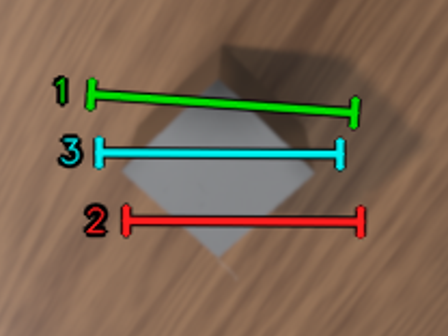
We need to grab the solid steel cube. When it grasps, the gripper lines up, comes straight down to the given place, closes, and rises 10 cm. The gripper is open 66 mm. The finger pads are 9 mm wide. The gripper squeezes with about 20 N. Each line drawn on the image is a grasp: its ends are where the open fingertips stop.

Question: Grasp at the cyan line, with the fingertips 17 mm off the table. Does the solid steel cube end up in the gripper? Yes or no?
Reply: Yes
